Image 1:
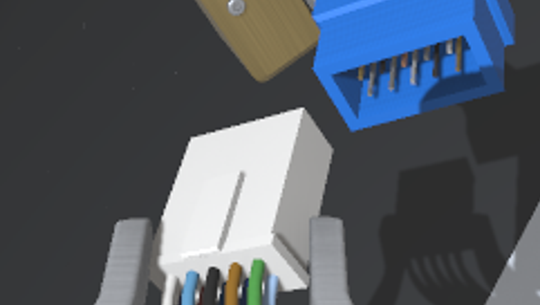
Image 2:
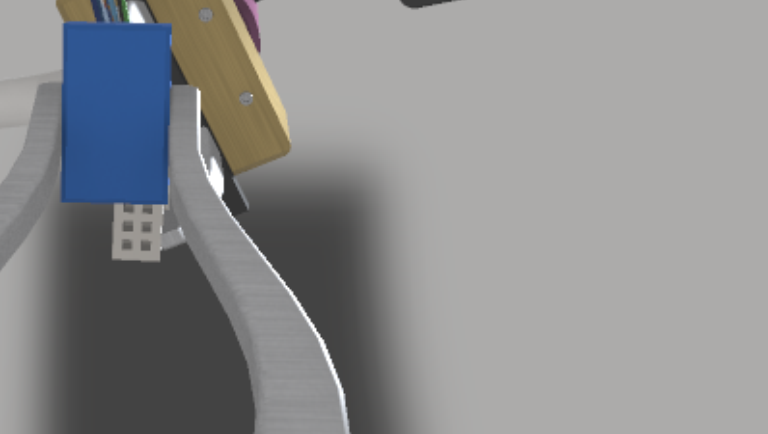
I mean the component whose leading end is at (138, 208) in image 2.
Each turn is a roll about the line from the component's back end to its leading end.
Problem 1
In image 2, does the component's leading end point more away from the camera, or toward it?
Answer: Toward
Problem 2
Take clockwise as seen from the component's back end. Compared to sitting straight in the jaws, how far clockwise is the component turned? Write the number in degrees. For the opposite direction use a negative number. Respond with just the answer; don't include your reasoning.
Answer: -29
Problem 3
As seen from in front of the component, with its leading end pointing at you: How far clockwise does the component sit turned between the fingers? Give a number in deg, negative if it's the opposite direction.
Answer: 29
